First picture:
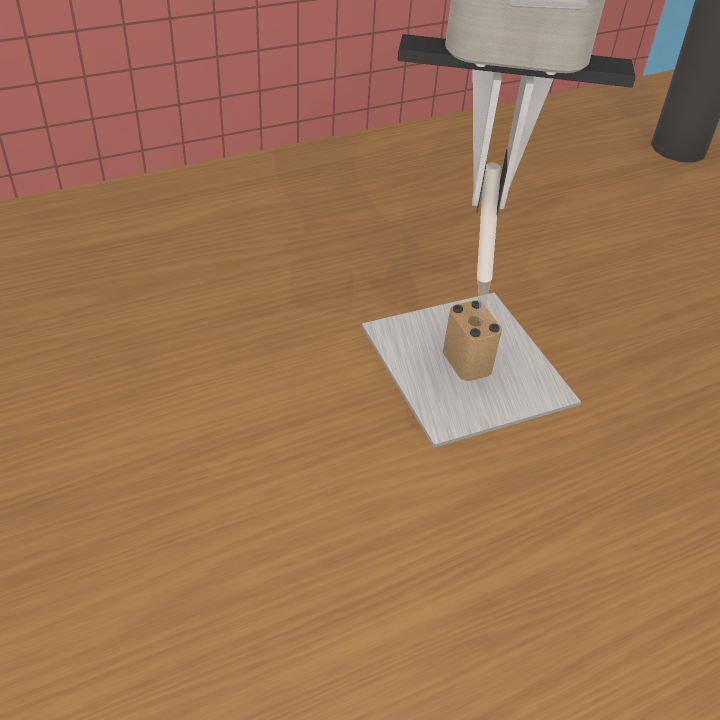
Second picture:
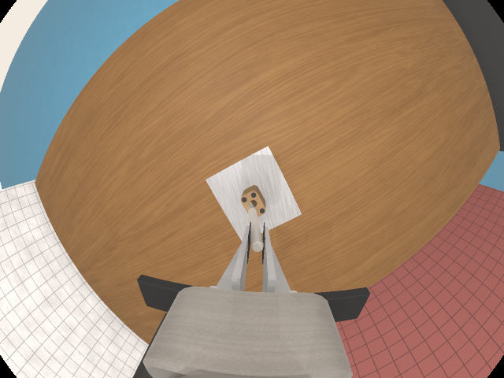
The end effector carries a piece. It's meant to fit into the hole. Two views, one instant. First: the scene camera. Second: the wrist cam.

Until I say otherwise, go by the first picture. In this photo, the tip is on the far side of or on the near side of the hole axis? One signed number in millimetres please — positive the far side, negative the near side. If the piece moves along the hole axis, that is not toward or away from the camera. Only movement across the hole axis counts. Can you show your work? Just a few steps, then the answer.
The first picture: tip at (481, 323), hole at (475, 321)
The second picture: tip at (250, 202), hole at (253, 203)
Let g be the gap along the axis, d the offset away from the first picture's camera, and s the offset to the right in the first picture
s ≈ 3.9 mm
In the first picture it looks -0.7 mm out along the axis: 0.76 g + 0.65 d = -0.7
In the second picture it looks -1.4 mm out along the axis: 0.3 g + 0.95 d - 0.01 s = -1.4
Solving: g = 0.4 mm, d = -1.6 mm
Final answer: -1.6
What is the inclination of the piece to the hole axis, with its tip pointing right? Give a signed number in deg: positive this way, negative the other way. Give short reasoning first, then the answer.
Tip at (481, 323)
50 mm back along its center line: (485, 261)
If it were straight, that would be at (494, 261)
The difference has a component of 8.5 px left
At about 1.67 px/mm, that's 8.5 / 1.67 = 5.1 mm
Its back end leans asin(5.1 / 50) = 6° that way, so its tip points right
Final answer: 6
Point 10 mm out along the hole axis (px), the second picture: (253, 205)
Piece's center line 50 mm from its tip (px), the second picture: (252, 215)
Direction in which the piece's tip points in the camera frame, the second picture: [-0.05, -0.23, 0.97]
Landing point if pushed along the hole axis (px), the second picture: (250, 201)
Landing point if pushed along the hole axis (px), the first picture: (481, 324)
